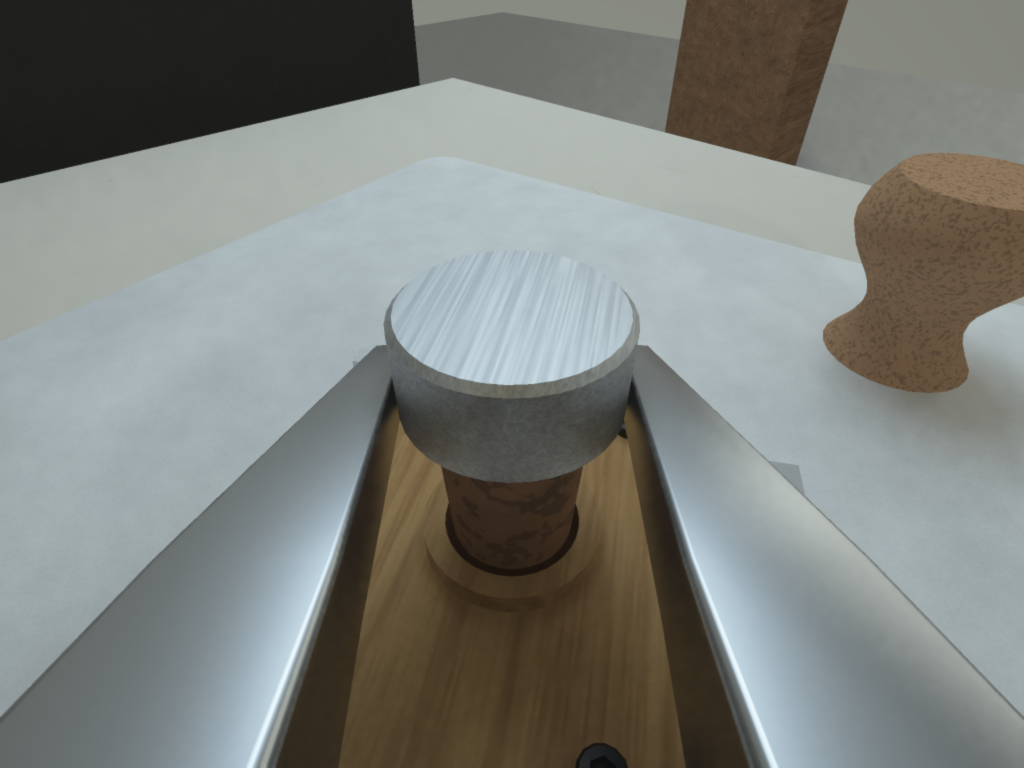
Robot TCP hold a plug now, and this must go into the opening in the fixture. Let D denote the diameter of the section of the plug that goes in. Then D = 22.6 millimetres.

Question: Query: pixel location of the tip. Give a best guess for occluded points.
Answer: (512, 516)

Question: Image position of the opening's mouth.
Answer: (512, 516)

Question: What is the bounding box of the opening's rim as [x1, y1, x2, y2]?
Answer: [445, 465, 579, 576]

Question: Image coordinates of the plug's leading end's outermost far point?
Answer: (512, 471)

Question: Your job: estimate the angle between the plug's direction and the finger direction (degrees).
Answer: 90.0°

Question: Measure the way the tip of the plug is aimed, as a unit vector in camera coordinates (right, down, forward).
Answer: [0.00, 0.76, 0.65]

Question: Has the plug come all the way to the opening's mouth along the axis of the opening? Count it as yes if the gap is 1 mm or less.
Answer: Yes

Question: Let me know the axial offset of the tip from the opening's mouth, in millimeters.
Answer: 0.2 mm

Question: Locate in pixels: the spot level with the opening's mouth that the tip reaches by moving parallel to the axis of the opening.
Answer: (512, 517)
